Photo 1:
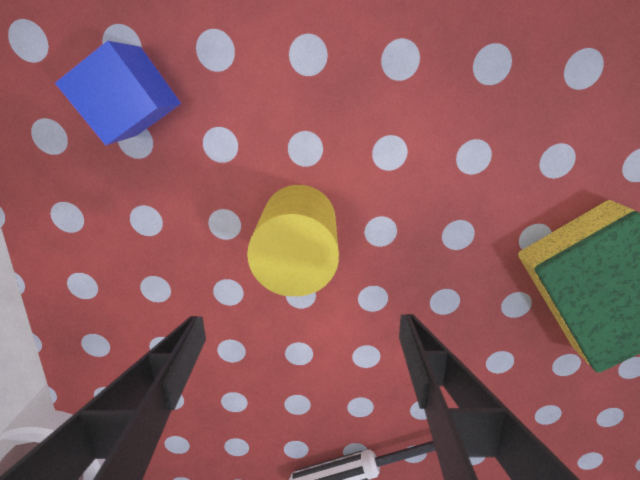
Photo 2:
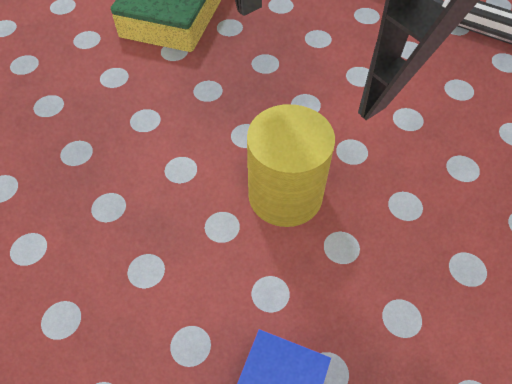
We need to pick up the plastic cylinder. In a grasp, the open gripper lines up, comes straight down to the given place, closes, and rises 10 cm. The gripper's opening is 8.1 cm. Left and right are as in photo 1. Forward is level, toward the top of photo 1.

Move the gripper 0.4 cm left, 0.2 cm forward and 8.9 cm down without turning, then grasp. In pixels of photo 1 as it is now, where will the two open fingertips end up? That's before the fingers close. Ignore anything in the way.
[238, 241] and [367, 239]

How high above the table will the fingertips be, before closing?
1.3 cm

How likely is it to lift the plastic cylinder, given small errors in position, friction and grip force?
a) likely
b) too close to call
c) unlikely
a

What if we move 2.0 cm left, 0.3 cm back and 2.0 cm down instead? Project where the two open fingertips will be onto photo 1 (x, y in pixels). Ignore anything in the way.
[174, 307] and [347, 305]

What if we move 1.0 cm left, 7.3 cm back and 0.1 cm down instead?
[202, 449] and [366, 448]
